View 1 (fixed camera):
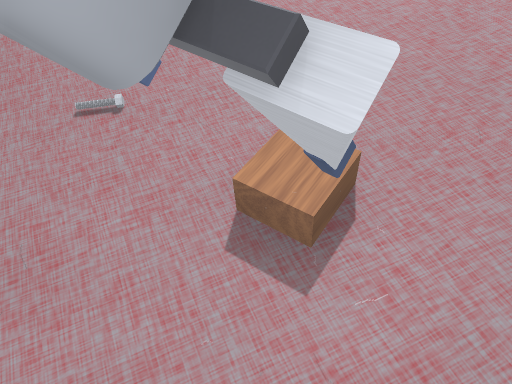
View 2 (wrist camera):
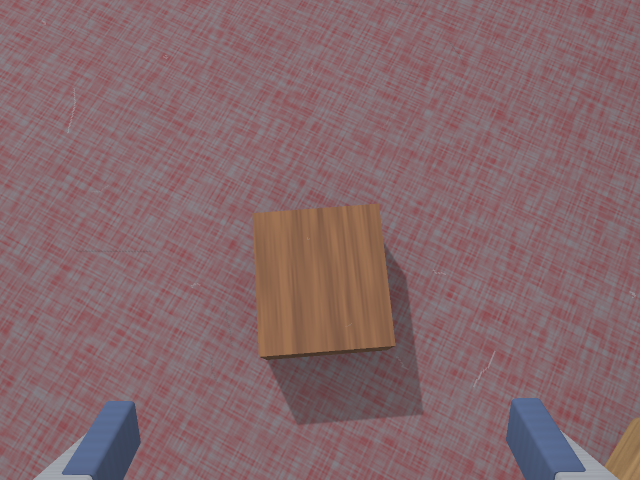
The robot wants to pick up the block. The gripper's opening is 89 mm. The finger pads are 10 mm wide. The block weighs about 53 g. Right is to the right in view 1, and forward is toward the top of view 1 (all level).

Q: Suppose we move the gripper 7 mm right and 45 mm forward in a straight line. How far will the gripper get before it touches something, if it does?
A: All the way
